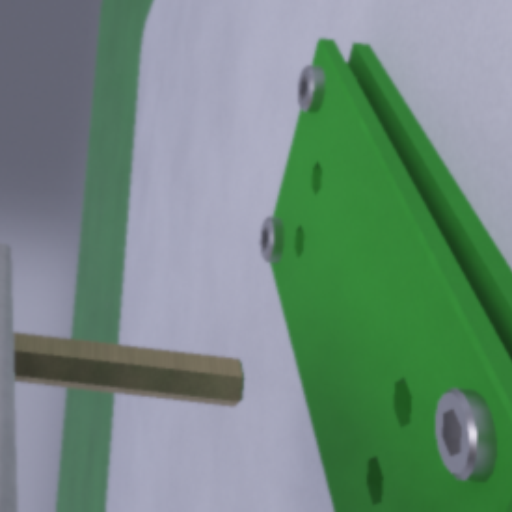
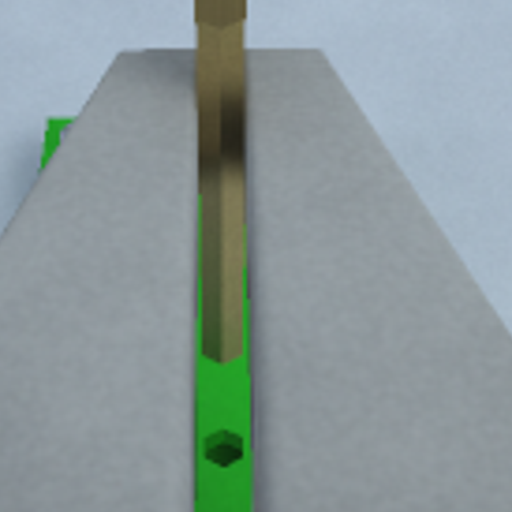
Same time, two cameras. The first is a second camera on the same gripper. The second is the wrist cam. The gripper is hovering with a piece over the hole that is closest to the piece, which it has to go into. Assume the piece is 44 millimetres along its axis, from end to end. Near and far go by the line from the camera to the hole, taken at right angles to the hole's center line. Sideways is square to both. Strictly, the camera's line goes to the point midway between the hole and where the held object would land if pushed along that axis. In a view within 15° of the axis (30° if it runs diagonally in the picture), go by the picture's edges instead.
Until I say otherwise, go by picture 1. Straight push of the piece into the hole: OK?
Yes. It's lined up and straight, so guide it straight in.
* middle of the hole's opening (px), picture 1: (402, 402)
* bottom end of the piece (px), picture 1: (239, 383)
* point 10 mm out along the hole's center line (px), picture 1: (300, 390)
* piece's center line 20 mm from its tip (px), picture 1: (32, 358)
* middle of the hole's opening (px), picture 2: (223, 447)
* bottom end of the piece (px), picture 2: (222, 347)
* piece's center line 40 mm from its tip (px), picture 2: (220, 12)
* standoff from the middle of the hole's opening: 16.0 mm
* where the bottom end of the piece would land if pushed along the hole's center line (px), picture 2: (223, 447)
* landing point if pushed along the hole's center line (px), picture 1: (402, 402)
